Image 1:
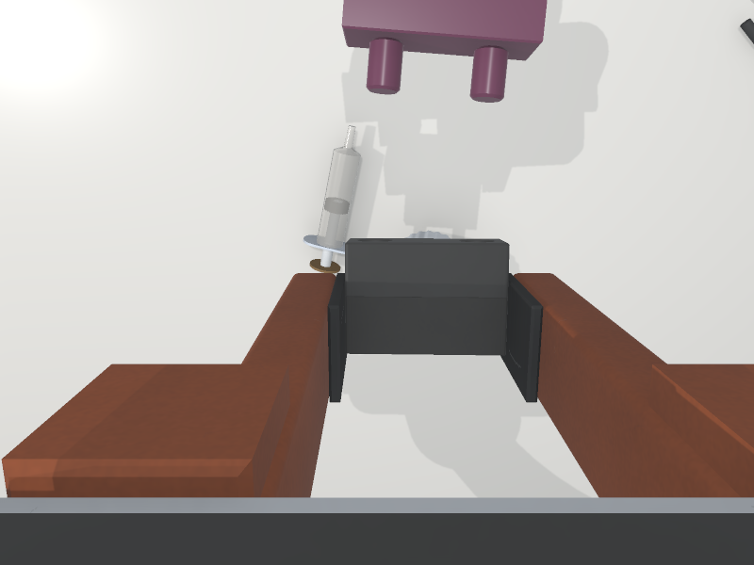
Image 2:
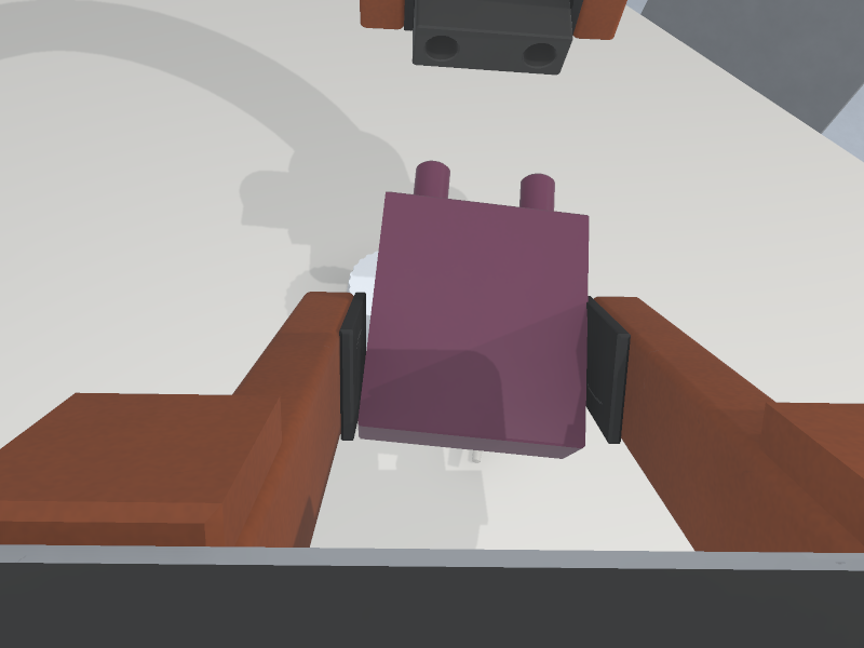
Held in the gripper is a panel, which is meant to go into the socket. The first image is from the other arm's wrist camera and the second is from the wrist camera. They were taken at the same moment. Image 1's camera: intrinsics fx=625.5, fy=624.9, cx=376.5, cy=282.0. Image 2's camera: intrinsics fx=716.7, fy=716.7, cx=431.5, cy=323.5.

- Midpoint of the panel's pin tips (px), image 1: (434, 95)
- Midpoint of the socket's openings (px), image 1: (425, 240)
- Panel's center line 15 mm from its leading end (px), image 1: (441, 22)
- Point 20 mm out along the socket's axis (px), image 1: (427, 146)
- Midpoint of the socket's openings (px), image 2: (490, 52)
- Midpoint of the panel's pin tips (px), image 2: (485, 174)
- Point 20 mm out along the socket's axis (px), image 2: (493, 127)
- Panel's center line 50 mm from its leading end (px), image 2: (469, 407)
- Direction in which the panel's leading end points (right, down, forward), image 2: [0.09, -0.94, 0.32]
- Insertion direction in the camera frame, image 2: [0.01, -0.93, 0.36]
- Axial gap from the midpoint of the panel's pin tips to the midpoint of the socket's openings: 30.8 mm
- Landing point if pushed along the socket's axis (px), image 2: (482, 57)
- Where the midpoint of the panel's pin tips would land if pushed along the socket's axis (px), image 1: (432, 239)
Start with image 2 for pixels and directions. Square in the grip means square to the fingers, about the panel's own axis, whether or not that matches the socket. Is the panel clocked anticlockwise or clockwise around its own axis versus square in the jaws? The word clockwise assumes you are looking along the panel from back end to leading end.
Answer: Clockwise
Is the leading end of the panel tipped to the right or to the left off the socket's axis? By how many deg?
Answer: Right, 5°
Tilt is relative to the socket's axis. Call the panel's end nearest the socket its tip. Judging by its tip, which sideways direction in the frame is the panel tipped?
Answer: Right
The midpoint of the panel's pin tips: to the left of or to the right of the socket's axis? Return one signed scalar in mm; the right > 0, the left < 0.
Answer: -1.8
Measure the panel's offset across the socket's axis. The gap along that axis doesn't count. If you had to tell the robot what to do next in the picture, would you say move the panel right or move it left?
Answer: I'd say move it right.
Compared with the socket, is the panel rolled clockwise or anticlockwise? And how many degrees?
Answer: Anticlockwise, 1°
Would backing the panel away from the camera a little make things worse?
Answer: Yes
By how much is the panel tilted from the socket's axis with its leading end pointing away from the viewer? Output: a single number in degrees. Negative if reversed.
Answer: -2
